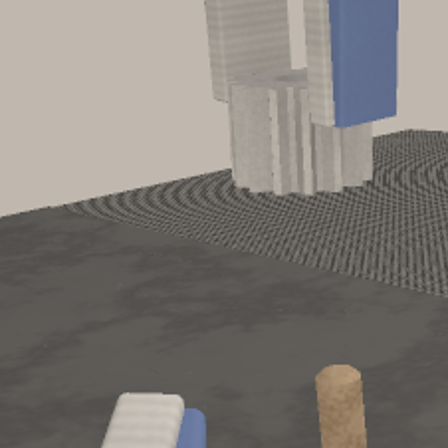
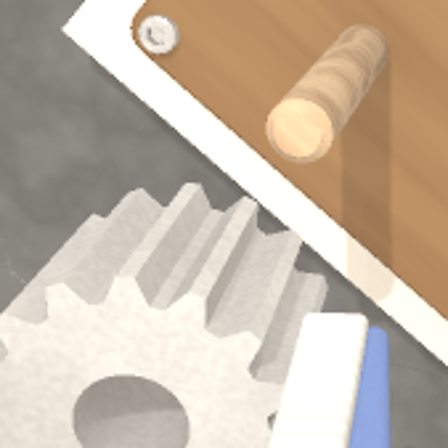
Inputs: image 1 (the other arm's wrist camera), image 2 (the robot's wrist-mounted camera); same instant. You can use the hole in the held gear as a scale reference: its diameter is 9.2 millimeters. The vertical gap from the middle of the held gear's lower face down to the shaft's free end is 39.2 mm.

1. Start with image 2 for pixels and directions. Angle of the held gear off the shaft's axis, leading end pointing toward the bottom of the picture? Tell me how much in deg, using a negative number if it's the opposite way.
-0.1
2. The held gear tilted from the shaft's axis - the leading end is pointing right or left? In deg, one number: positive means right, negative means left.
-4.6
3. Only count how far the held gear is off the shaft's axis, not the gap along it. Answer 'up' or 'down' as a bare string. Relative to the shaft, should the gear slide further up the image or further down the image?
up
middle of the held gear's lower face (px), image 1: [303, 177]
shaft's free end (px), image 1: [337, 370]
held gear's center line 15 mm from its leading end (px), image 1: [299, 96]
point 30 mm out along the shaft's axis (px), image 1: [324, 221]
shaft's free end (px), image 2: [297, 134]
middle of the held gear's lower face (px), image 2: [194, 309]
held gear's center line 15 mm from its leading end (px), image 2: [145, 400]
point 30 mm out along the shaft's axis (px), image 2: [222, 230]
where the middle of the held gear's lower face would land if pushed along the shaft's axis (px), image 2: [299, 163]
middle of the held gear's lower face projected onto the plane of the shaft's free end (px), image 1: [321, 376]
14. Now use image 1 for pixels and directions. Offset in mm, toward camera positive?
2.6 mm
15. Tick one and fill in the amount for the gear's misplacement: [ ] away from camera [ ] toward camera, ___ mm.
Toward camera, 2.6 mm
